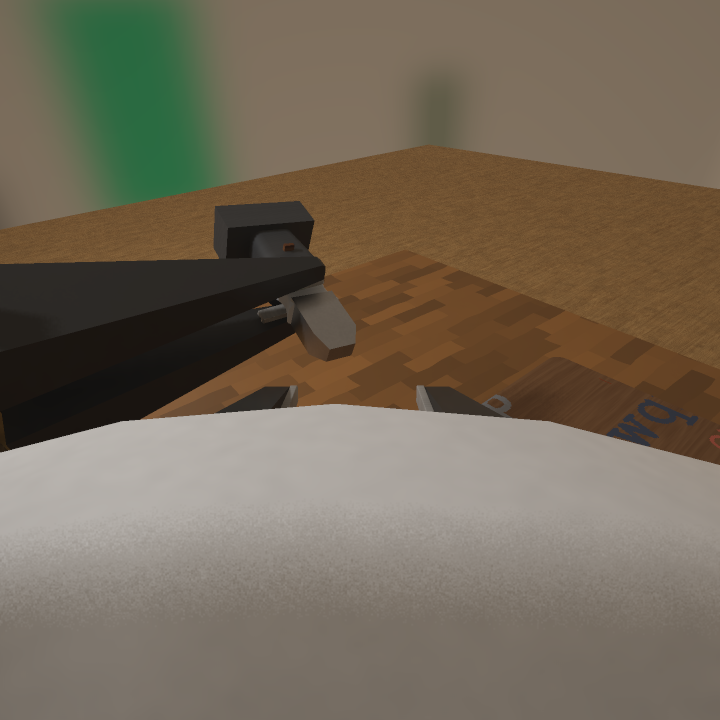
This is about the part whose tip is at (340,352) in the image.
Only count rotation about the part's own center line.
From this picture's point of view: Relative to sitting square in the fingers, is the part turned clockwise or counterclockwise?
Clockwise

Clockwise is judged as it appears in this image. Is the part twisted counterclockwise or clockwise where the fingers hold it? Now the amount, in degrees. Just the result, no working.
Clockwise, 7.7 degrees

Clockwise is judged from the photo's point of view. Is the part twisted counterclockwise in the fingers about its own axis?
No
